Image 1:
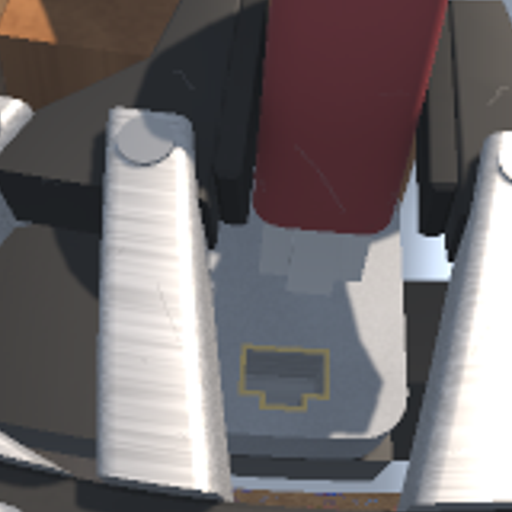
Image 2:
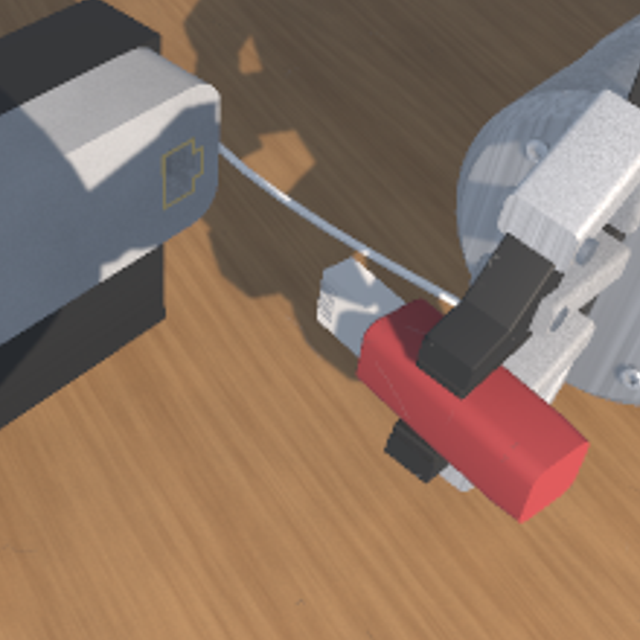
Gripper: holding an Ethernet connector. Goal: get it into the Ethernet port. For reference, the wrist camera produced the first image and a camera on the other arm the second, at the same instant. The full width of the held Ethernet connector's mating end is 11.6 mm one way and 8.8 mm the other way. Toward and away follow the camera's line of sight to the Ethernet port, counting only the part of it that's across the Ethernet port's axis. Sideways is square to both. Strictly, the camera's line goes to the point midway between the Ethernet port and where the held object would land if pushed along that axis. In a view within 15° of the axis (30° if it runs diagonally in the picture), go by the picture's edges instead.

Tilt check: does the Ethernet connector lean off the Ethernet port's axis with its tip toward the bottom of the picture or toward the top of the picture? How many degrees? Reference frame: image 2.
7° up
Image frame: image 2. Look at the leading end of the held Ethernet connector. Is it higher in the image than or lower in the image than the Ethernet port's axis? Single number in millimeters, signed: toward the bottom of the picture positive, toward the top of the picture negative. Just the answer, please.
1.5
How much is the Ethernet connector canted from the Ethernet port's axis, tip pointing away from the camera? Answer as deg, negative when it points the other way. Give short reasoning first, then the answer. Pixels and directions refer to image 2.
If it were straight, the Ethernet connector would be seen about 65° from end-on
It's seen about 59° from end-on
Its back end leans 65 - 59 = 6° nearer to the camera, so its tip points further from the camera
So: 6
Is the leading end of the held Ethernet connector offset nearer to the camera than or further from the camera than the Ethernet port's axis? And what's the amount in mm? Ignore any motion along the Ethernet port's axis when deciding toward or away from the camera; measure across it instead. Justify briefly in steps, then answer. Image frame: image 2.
Image 2: tip at (333, 287), Ethernet port at (178, 173)
Image 1: tip at (310, 256), Ethernet port at (284, 372)
Let g be the gap along the axis, d the offset away from image 2's camera, and s the offset downward in image 2
s ≈ 1.5 mm
In image 2 it looks 33.8 mm out along the axis: 0.82 g + 0.57 d = 33.8
In image 1 it looks 14.5 mm out along the axis: 0.3 g - 0.74 d + 0.6 s = 14.5
Solving: g = 42.1 mm, d = -1.3 mm
So: 1.3 mm nearer
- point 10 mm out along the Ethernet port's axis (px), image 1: (289, 353)
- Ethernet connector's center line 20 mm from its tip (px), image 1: (329, 150)
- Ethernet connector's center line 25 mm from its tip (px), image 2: (429, 372)
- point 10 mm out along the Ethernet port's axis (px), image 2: (214, 197)
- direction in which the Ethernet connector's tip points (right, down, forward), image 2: [-0.63, -0.52, 0.57]
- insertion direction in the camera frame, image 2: [-0.75, -0.46, 0.48]
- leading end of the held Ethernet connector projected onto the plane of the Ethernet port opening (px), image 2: (171, 178)
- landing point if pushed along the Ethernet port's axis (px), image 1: (285, 360)
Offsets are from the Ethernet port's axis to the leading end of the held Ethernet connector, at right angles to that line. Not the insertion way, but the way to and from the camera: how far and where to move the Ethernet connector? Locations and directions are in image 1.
2.1 mm closer to the camera
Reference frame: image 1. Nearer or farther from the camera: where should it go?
nearer
